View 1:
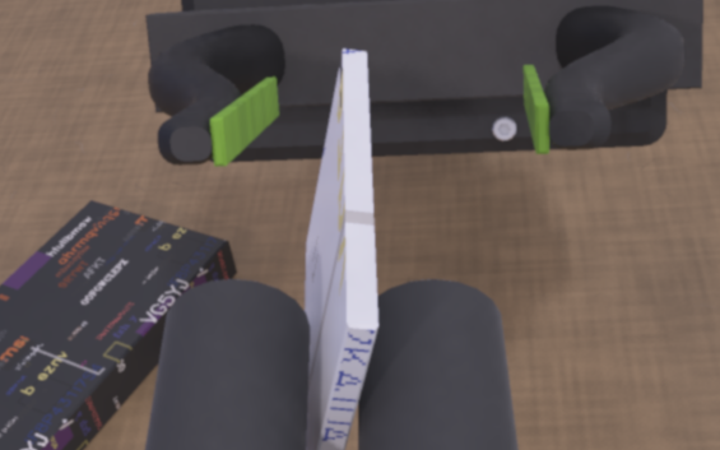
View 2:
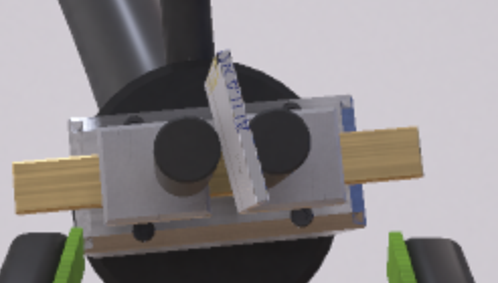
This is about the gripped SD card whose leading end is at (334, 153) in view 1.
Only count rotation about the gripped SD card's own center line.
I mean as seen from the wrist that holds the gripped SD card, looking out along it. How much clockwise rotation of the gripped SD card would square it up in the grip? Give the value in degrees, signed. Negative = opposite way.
-9
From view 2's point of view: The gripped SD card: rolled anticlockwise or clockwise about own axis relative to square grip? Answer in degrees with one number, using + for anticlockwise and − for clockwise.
9
